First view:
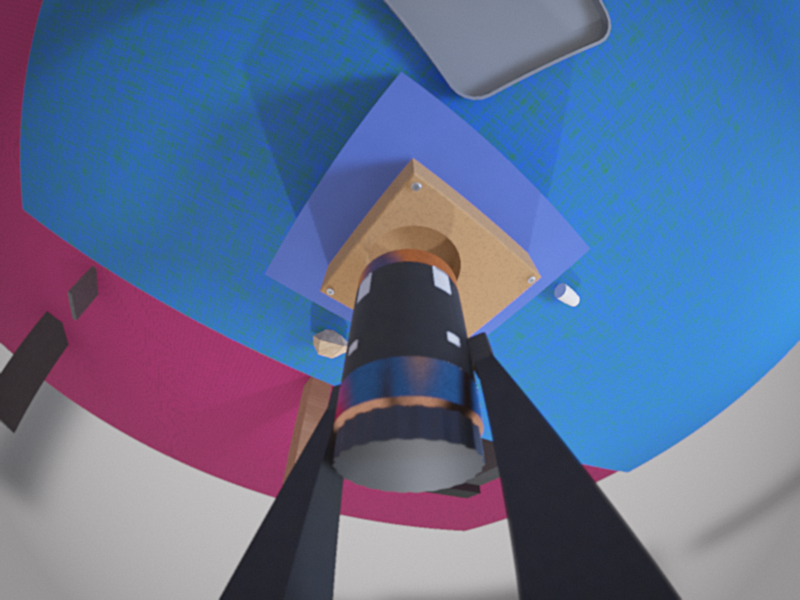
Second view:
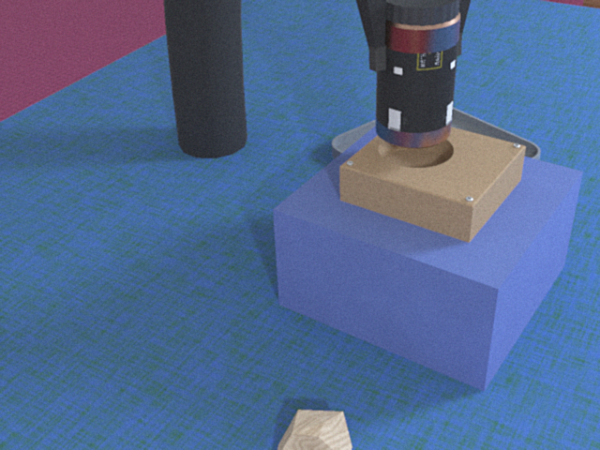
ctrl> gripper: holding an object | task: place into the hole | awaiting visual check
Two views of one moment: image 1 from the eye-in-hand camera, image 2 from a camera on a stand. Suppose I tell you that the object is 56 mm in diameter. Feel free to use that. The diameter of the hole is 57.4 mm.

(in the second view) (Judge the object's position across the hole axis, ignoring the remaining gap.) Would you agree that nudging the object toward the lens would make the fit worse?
Yes
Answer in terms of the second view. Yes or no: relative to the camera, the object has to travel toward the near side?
No
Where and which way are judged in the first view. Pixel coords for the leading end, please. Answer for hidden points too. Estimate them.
(407, 289)
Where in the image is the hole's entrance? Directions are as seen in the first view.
(413, 268)
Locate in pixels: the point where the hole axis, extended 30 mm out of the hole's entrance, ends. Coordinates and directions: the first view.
(414, 300)
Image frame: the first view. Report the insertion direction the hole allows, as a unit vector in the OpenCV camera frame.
[0.01, -0.63, 0.78]
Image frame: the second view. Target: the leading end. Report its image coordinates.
(412, 131)
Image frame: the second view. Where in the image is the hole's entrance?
(415, 148)
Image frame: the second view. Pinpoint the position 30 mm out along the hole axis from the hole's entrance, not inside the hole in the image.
(417, 113)
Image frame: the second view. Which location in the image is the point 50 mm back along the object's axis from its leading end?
(416, 69)
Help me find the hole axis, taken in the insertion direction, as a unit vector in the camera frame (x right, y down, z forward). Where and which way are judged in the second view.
[0.04, 0.82, 0.57]
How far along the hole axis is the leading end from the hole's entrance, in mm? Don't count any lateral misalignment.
16.7 mm
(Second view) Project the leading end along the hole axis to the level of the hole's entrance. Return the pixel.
(411, 151)
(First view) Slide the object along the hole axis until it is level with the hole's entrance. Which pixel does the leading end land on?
(407, 273)
